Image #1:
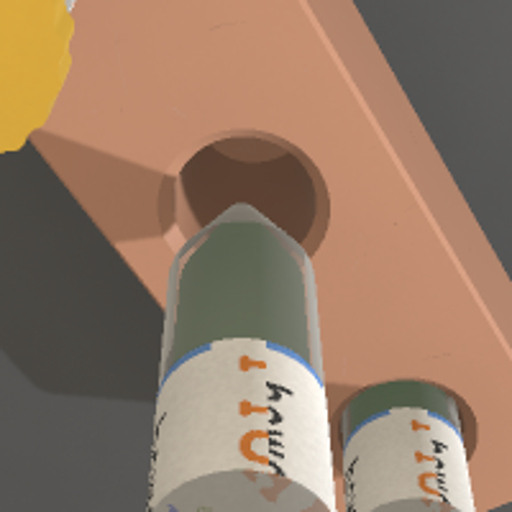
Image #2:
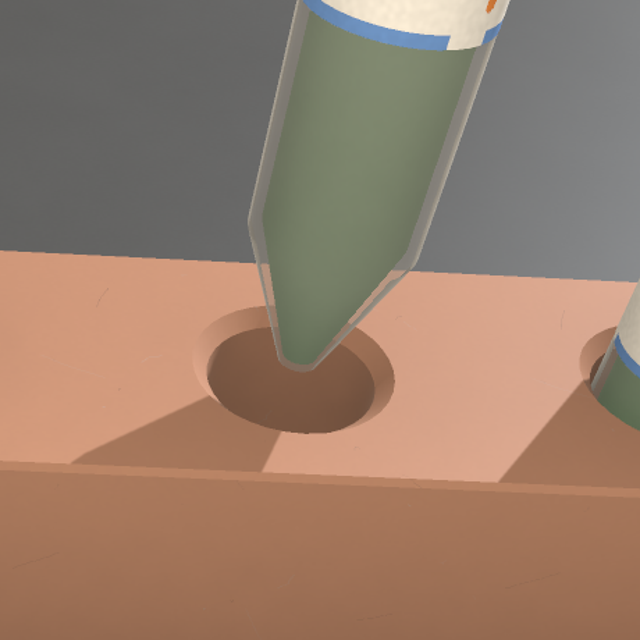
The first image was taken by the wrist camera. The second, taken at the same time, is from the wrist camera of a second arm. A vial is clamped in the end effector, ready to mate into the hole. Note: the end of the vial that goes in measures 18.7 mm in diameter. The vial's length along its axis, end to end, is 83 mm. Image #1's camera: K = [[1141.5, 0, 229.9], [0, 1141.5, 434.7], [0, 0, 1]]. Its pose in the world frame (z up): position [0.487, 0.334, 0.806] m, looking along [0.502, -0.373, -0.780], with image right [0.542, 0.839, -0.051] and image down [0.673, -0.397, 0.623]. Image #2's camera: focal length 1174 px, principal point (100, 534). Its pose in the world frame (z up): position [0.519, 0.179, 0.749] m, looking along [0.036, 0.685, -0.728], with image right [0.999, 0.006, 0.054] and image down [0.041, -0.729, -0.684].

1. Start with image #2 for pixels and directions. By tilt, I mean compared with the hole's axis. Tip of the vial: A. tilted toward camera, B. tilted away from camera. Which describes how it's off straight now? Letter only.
A

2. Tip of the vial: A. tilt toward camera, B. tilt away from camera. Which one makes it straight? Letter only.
B

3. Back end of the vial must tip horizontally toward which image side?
Left

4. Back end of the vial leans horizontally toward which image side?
Right

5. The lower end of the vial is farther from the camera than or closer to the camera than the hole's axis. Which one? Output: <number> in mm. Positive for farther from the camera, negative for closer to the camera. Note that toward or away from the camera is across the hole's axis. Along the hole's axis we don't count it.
0

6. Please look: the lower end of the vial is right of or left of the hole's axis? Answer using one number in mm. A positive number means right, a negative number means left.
0
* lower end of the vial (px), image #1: (241, 218)
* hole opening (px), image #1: (243, 211)
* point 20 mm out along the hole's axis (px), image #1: (236, 286)
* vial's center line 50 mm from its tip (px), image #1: (241, 460)
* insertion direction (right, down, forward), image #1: [0.05, -0.62, 0.78]
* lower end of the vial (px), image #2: (297, 359)
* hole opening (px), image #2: (293, 365)
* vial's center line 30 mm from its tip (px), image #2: (366, 119)
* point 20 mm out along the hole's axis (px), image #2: (325, 217)
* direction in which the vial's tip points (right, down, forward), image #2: [-0.11, 0.69, 0.71]
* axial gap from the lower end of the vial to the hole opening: 1 mm
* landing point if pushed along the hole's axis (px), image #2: (295, 368)
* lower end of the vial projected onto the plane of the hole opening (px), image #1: (241, 213)

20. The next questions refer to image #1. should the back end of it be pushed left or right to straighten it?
left

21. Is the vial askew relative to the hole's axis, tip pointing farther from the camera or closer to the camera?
closer

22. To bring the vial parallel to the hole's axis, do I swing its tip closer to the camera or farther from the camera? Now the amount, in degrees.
farther, 2°
